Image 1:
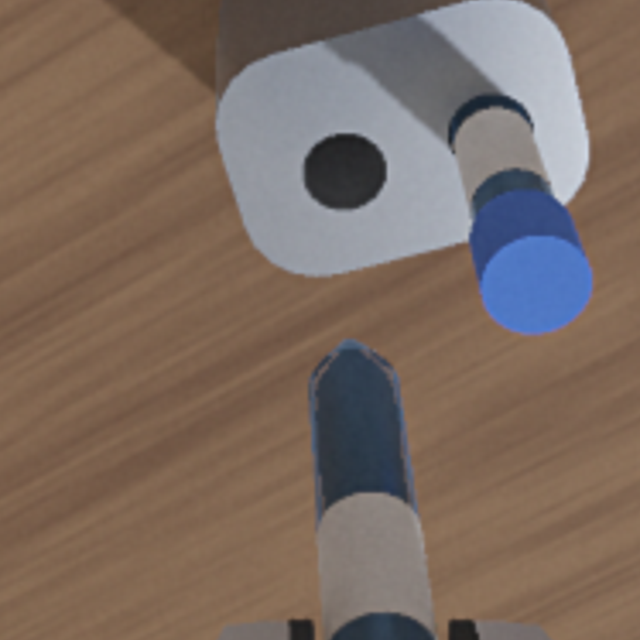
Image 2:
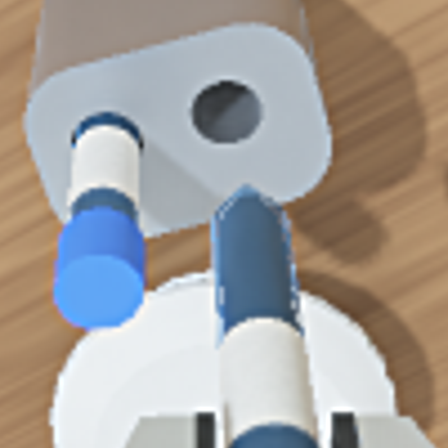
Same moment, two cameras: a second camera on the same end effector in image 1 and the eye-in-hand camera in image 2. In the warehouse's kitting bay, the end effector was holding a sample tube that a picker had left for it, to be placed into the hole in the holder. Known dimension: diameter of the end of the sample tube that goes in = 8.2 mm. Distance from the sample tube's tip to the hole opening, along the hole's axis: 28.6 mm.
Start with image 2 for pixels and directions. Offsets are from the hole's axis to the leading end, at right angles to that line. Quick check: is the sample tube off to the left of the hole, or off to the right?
It's off to the right.
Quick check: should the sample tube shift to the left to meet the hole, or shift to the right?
It should shift to the left.
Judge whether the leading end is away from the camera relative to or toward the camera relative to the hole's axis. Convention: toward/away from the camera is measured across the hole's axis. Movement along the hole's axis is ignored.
toward
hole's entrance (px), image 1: (344, 172)
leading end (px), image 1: (349, 347)
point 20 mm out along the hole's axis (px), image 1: (355, 258)
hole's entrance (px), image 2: (226, 112)
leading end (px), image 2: (246, 192)
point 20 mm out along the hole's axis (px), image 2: (233, 192)
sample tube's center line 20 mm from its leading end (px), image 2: (256, 295)
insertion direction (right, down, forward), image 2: [0.00, -0.45, 0.90]
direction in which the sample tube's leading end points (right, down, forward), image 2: [0.00, -0.45, 0.90]
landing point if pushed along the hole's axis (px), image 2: (234, 77)
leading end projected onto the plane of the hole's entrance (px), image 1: (335, 214)
